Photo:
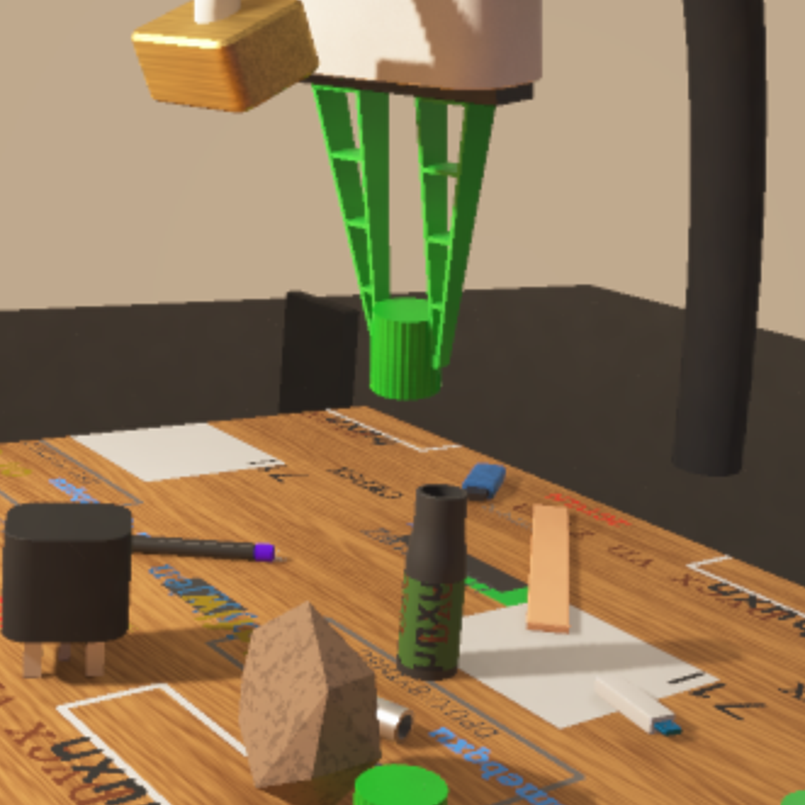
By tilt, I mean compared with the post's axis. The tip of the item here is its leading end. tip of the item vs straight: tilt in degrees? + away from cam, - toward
+10.0°

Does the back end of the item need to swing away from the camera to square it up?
Yes

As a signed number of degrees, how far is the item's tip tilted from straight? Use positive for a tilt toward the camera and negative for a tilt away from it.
-10.0°

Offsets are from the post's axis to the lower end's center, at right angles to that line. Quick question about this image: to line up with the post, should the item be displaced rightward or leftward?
It should be displaced rightward.

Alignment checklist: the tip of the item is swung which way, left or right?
right

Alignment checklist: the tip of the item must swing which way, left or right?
left
